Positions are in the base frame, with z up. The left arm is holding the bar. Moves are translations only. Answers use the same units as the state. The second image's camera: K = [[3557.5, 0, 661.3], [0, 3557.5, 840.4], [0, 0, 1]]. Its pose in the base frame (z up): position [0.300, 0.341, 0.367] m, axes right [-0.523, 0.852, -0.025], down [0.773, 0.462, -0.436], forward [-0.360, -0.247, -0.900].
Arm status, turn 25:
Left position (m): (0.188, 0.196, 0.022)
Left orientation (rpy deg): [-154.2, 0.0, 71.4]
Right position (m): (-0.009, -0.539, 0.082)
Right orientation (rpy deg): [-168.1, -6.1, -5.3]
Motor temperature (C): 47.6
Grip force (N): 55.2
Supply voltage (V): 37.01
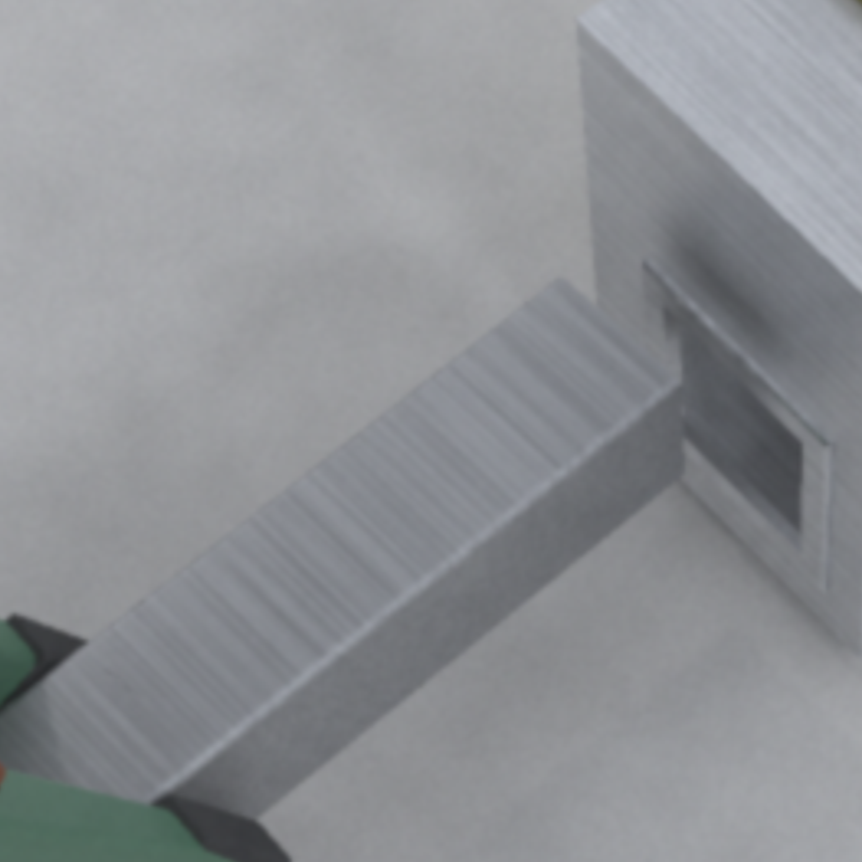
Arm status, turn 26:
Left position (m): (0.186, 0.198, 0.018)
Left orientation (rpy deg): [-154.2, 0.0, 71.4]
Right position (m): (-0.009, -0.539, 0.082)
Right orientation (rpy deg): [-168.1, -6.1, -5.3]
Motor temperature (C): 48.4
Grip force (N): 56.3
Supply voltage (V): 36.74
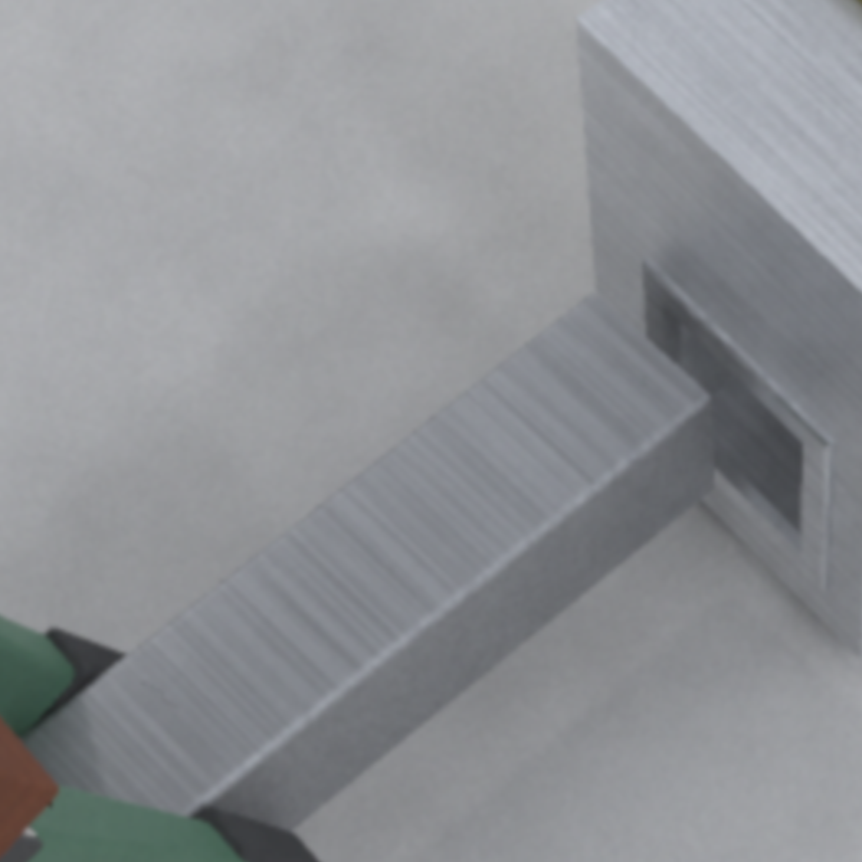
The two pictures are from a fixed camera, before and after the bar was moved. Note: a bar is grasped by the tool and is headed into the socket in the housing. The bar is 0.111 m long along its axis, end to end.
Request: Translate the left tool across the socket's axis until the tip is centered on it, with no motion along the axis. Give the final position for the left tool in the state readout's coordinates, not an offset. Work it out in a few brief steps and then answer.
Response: Now at (0.186, 0.198, 0.018)
Move by (0.003, 0.010, 0.000)
x: 0.186 + 0.003 = 0.189
y: 0.198 + 0.010 = 0.208
z: 0.018 + 0.000 = 0.018
Answer: (0.189, 0.208, 0.018)
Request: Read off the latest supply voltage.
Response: 36.74 V
